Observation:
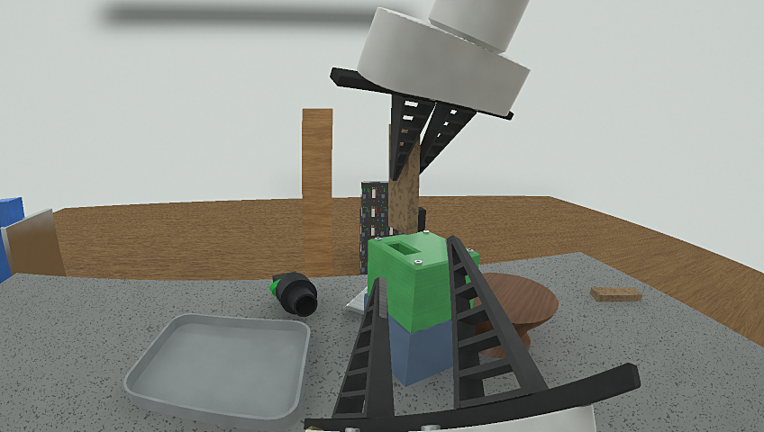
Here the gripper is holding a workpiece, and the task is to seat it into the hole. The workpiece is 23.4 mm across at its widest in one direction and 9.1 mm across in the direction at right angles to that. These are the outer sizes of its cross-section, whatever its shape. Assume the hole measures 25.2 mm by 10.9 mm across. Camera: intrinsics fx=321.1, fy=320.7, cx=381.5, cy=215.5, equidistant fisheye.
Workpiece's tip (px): x=402, y=229
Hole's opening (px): x=402, y=247
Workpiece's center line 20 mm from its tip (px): x=403, y=201
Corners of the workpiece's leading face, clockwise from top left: x=388, y=226, x=398, y=224, x=417, y=232, x=406, y=235
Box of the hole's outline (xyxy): [386, 241, 418, 254]
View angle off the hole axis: 71 degrees
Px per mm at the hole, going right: 1.4
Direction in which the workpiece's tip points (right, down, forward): [0.00, 0.96, 0.28]
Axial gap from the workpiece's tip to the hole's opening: 12 mm
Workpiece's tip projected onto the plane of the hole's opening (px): x=401, y=245
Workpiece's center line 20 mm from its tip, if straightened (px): x=403, y=201

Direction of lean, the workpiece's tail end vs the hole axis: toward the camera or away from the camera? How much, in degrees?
2 degrees toward

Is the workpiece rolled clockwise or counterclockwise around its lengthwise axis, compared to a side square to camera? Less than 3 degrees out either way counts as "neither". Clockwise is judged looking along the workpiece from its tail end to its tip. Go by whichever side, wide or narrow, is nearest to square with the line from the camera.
Counterclockwise

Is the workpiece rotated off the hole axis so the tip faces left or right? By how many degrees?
1 degree right

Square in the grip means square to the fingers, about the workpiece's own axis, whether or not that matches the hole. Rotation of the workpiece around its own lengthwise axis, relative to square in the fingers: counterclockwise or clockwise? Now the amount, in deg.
0 degrees
